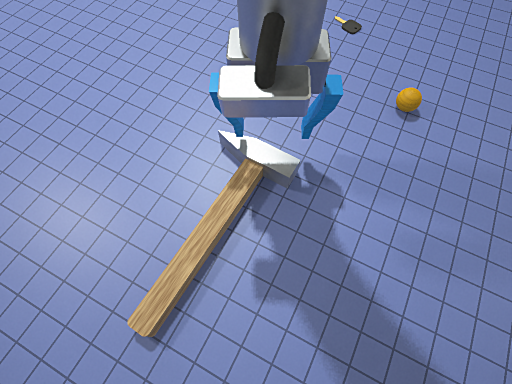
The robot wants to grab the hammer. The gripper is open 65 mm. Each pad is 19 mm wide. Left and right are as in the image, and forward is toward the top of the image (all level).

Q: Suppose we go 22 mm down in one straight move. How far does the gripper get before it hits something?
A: About 18 mm
